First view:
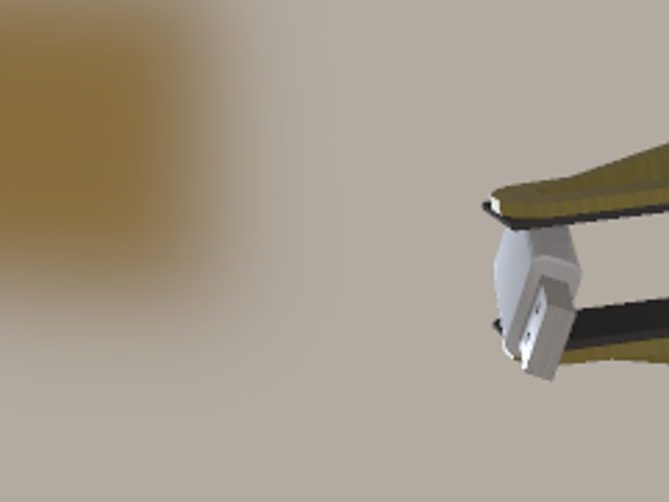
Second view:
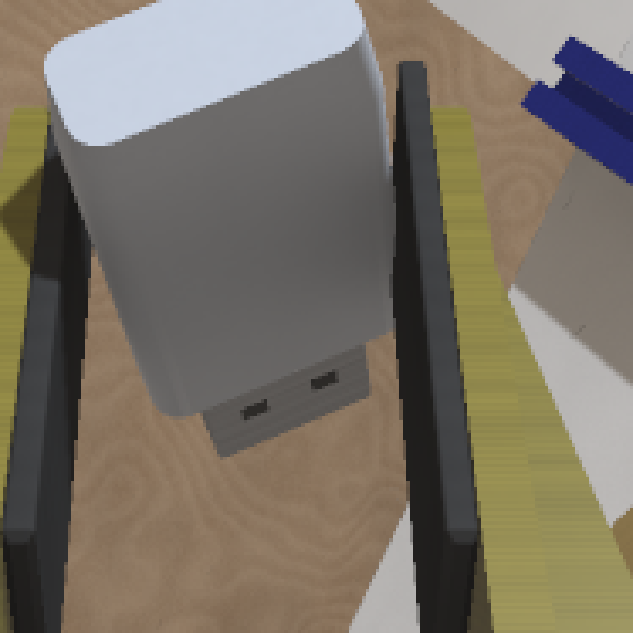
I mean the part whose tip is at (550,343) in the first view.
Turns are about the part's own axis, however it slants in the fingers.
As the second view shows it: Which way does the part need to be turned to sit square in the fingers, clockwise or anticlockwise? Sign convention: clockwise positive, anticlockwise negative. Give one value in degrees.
22
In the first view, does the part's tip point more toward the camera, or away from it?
toward
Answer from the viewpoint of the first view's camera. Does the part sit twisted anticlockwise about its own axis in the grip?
no
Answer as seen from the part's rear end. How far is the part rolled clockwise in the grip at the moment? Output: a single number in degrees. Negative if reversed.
-22
